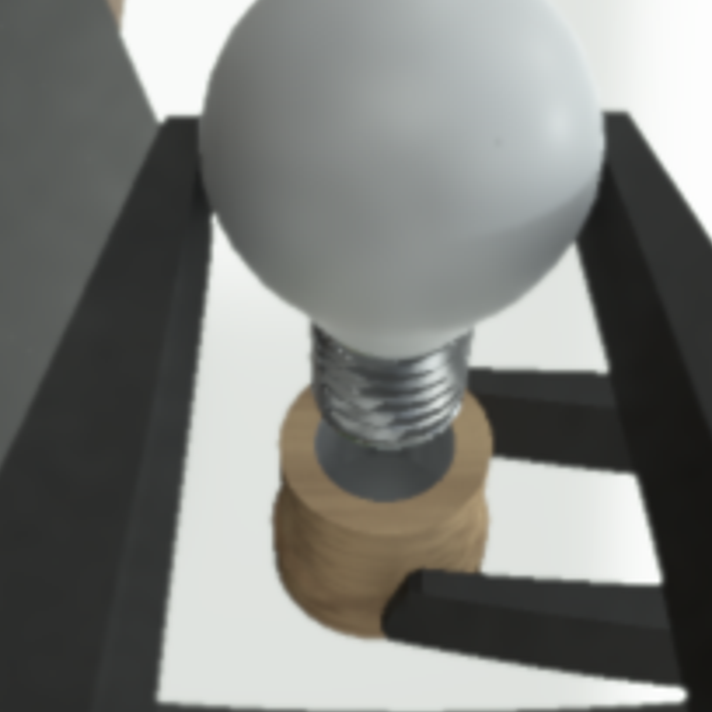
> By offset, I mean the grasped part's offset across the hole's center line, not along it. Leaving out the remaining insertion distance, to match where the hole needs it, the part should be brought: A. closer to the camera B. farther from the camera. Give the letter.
B

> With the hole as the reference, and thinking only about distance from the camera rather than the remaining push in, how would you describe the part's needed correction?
Further from the camera

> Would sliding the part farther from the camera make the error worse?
No
